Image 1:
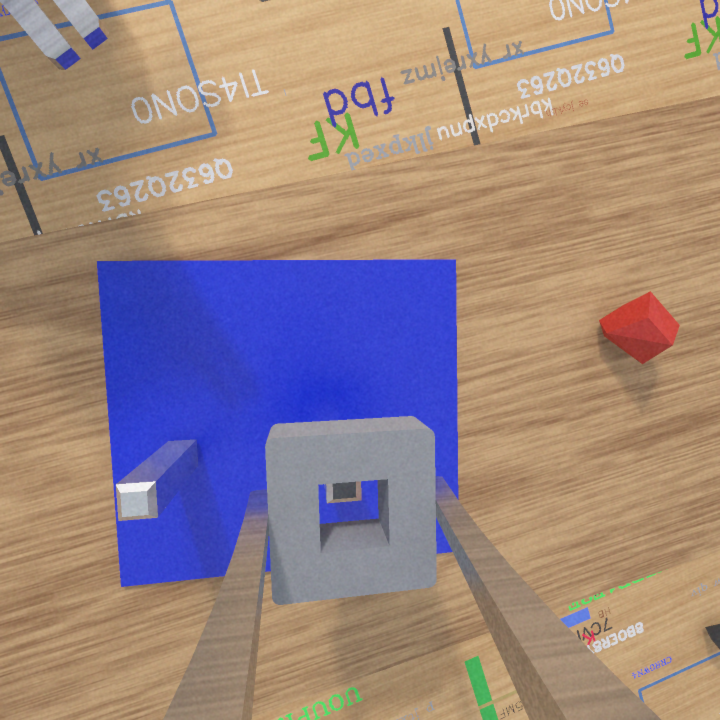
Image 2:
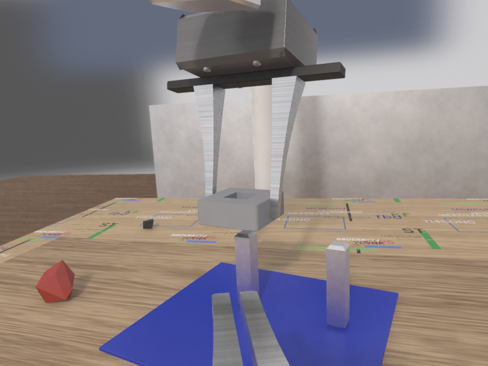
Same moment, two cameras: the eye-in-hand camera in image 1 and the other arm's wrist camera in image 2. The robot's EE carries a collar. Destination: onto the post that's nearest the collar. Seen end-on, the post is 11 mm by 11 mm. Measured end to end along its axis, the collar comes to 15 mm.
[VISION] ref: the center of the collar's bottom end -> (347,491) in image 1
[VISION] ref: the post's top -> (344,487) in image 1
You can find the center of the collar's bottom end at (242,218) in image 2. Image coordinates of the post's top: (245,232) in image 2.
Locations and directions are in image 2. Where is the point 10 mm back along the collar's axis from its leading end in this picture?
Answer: (242,203)
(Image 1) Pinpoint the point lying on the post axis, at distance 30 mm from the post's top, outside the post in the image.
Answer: (357,534)
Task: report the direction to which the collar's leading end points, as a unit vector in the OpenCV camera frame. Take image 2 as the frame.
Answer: [0.05, 0.98, 0.18]
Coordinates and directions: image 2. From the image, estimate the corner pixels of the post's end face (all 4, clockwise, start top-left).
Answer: (238,233), (243,230), (252,231), (247,234)
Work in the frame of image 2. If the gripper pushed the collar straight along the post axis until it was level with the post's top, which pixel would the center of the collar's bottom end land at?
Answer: (243,233)
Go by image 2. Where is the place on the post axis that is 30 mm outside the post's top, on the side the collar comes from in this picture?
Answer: (243,187)
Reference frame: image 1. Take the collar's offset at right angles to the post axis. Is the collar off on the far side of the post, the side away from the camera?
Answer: No
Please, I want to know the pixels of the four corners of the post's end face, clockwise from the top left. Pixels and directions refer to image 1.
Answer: (332,476), (355,474), (356,497), (333,499)
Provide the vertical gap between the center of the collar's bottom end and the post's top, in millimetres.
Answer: 9.8
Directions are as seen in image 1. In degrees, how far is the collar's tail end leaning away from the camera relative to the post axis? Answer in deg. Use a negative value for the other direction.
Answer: 0
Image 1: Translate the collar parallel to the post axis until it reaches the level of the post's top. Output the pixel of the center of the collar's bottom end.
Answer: (344,479)
